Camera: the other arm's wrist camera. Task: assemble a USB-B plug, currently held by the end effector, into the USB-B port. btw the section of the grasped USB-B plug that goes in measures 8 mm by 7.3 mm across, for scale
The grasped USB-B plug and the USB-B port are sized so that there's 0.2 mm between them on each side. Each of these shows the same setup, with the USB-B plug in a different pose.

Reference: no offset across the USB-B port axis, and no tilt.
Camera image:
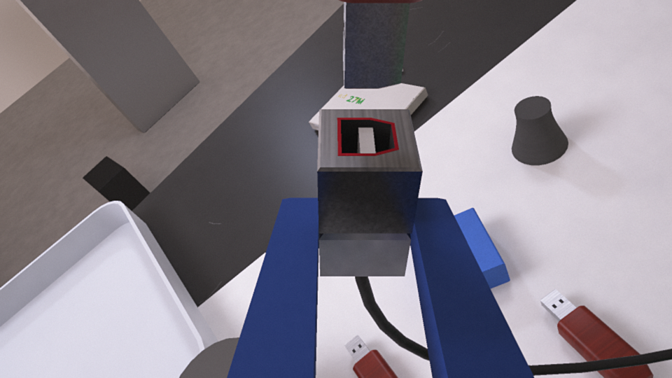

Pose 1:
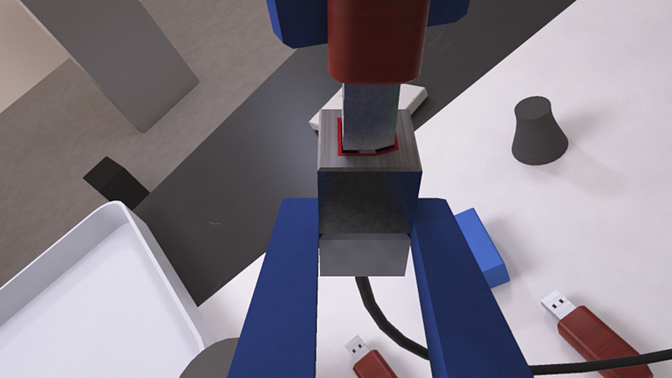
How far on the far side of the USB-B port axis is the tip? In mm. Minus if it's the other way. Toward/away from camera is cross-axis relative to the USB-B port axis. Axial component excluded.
-0.1

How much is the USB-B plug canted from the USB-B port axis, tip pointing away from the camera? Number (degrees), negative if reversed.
0

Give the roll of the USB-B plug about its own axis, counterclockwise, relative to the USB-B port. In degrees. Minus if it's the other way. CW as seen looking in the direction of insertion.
0

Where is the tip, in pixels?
[367, 134]

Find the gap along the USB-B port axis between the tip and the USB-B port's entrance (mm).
0.4

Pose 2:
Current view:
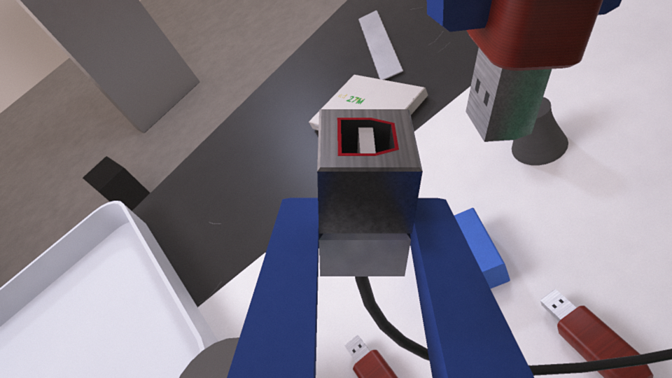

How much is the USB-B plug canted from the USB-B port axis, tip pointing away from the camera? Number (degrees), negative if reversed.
-2

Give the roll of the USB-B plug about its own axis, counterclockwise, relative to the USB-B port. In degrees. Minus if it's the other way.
+6

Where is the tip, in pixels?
[498, 125]

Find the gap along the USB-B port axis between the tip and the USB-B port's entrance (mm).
1.9

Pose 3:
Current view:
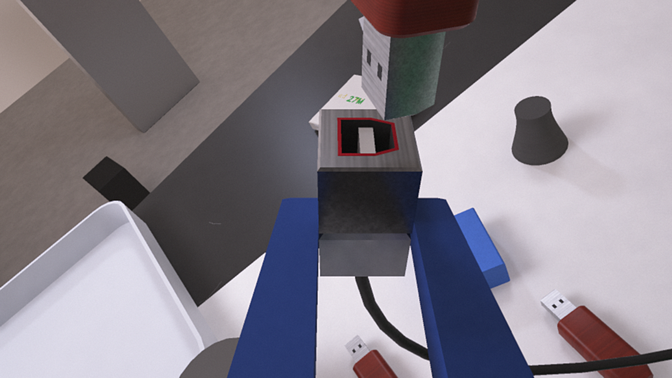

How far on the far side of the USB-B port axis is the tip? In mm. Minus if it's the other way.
-3.3

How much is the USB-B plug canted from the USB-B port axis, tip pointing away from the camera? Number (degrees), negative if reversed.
+1

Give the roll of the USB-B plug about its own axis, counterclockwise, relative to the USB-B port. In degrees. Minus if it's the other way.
+18

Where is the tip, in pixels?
[398, 99]

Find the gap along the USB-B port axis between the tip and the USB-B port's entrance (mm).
8.6

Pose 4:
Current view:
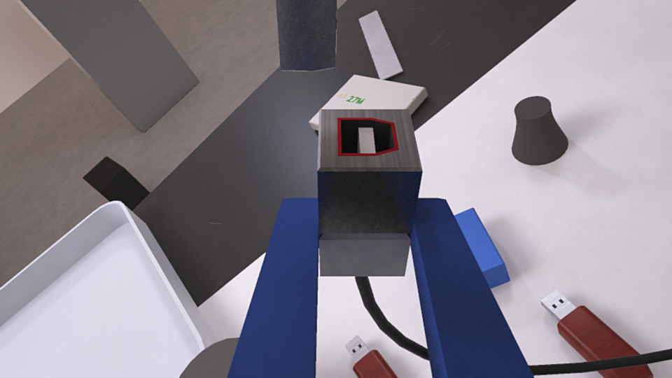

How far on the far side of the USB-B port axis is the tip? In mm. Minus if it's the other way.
+4.3

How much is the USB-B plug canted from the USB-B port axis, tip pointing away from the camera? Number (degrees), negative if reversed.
0

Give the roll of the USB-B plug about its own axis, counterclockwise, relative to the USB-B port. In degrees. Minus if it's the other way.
-2

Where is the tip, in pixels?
[309, 58]

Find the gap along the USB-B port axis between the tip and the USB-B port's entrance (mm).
10.2

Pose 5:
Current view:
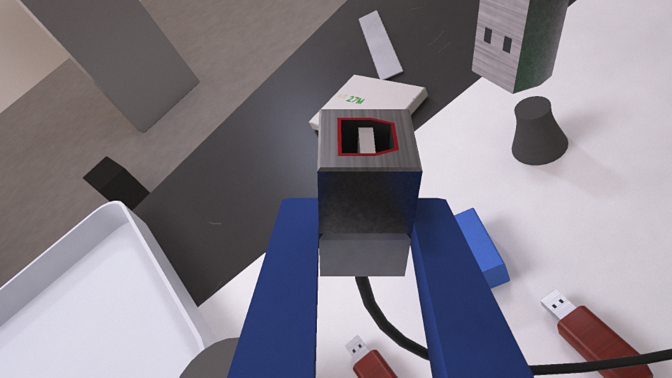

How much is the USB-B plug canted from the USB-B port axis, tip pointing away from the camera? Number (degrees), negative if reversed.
-3

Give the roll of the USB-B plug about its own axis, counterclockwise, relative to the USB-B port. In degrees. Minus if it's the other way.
+25

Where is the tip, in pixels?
[513, 76]

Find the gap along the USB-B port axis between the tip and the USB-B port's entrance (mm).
10.4

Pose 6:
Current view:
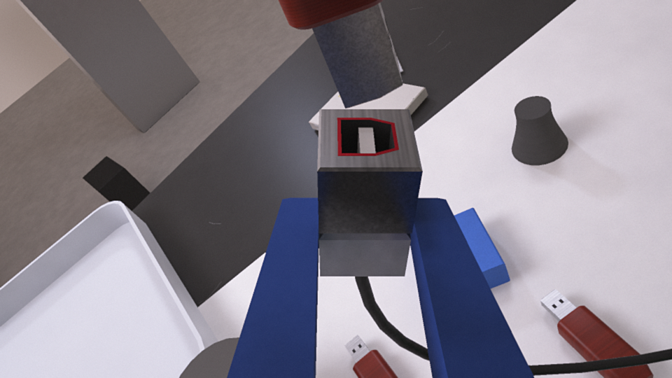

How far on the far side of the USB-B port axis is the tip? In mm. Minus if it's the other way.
-4.1

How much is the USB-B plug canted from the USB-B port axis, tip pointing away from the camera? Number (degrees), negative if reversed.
+3

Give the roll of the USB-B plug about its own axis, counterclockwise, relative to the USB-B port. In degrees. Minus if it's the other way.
0

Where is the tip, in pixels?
[372, 83]

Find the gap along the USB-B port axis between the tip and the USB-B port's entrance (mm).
11.2

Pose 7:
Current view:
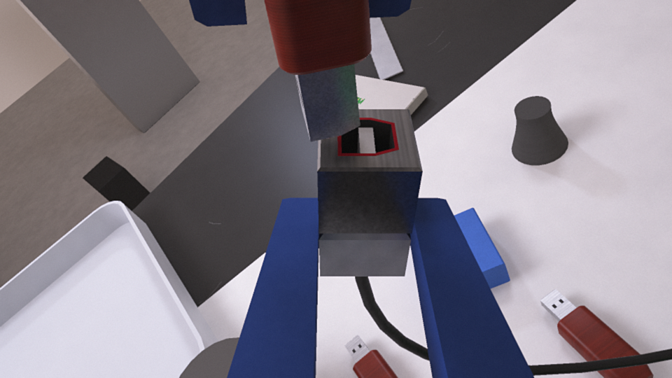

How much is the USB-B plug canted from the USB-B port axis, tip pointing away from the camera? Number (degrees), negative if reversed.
+2

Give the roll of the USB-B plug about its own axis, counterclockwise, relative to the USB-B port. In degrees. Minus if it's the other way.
+11

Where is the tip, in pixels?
[331, 121]

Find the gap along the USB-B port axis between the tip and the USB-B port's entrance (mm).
2.6
